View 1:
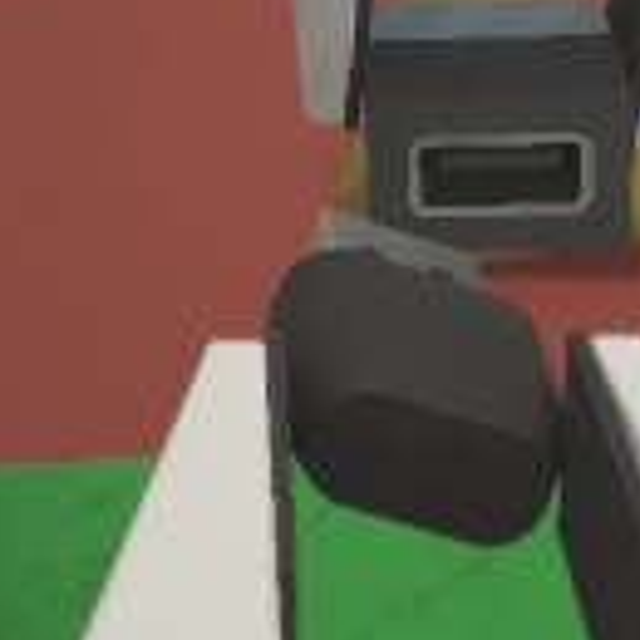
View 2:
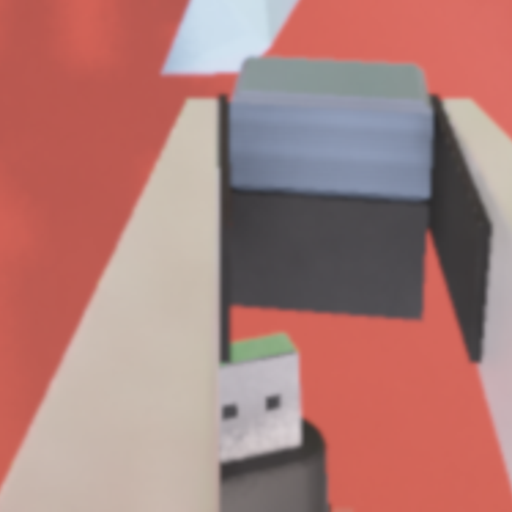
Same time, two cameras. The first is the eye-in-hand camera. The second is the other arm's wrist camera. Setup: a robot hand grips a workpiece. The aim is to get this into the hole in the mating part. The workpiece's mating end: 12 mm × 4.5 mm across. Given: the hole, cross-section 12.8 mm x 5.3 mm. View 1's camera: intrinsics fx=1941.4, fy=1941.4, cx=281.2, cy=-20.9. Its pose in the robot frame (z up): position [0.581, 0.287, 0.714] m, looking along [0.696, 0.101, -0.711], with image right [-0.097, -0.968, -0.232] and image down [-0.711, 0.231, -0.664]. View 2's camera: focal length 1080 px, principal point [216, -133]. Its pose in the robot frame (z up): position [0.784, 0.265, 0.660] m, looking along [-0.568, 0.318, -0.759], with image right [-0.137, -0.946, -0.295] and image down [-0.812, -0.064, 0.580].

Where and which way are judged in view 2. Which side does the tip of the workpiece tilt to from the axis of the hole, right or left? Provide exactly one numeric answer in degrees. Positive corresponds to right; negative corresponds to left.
-3
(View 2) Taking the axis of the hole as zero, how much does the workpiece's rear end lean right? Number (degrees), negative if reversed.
3
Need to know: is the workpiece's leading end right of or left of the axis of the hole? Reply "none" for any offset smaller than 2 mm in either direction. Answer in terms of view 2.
Left
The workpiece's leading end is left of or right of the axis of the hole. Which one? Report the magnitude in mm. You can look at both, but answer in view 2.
Left, 9.1 mm
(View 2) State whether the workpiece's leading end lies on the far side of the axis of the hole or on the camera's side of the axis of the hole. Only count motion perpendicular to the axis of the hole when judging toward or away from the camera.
Far side
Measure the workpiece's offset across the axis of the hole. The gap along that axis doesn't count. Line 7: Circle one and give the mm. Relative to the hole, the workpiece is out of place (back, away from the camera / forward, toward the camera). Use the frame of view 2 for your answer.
Back, away from the camera, 1.9 mm
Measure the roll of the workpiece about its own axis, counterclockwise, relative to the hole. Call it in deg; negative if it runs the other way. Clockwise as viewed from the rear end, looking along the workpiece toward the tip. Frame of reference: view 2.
-22
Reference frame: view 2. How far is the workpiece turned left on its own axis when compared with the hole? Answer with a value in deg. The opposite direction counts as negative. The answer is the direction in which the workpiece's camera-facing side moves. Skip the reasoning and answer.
-22
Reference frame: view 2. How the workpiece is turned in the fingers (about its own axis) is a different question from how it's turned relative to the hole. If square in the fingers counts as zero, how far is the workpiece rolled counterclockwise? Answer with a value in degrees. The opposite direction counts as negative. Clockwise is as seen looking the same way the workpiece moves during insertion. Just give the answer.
-20
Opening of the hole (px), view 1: [500, 175]
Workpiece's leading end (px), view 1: [389, 256]
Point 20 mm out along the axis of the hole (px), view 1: [525, 296]
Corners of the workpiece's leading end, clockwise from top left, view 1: [324, 205], [475, 253], [453, 305], [303, 258]
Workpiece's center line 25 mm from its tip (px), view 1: [423, 431]
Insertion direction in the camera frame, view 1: [0.02, -0.33, 0.95]
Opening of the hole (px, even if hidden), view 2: [325, 280]
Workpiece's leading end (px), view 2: [244, 350]
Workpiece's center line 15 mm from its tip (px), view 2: [248, 469]
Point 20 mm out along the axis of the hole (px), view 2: [320, 441]
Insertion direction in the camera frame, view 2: [0.01, -0.99, -0.15]
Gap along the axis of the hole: 10.3 mm
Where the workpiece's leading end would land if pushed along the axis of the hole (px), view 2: [245, 267]
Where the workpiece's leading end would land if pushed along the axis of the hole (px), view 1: [385, 196]
